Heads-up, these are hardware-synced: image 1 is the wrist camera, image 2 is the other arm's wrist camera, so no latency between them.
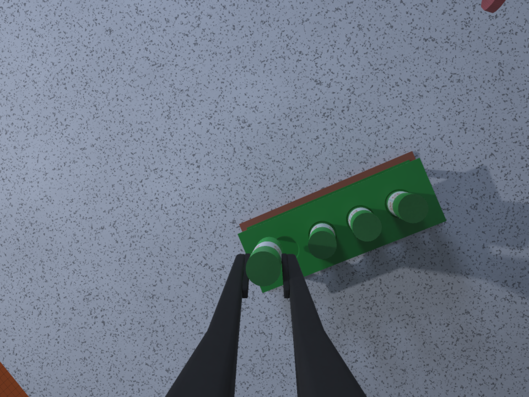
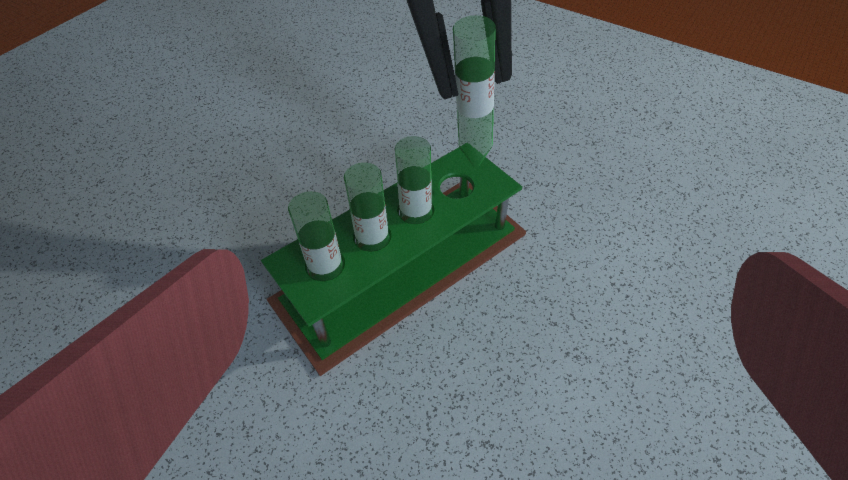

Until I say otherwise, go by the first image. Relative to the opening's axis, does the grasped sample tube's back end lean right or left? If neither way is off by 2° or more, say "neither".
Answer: right
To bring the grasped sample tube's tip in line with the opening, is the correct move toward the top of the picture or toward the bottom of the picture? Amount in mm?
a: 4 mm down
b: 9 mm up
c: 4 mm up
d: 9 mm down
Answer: a
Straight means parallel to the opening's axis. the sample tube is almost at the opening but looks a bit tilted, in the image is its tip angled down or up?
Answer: its tip is angled down.
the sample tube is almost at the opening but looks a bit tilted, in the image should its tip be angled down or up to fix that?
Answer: its tip should be angled up.
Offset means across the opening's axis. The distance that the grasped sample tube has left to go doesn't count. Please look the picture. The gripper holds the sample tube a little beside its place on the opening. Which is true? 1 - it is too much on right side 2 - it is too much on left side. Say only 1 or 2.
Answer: 2
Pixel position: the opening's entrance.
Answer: [285, 249]
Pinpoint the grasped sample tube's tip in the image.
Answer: [270, 247]
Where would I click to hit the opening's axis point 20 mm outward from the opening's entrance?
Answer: [282, 256]
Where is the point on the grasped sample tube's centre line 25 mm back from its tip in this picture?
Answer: [268, 253]
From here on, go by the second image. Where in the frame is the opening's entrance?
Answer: [456, 185]
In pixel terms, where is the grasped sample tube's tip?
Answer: [475, 164]
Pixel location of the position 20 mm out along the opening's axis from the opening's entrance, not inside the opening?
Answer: [457, 154]
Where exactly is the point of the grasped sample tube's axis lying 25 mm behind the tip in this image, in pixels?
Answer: [475, 122]
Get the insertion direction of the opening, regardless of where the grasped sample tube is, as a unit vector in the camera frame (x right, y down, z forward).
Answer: [0.02, 0.61, 0.79]
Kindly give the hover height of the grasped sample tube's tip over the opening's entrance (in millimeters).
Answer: 16 mm
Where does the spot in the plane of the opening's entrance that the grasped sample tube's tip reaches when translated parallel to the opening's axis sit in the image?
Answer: [473, 188]
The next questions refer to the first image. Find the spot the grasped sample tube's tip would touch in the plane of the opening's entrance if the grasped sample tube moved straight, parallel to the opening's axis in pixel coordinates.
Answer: [273, 242]
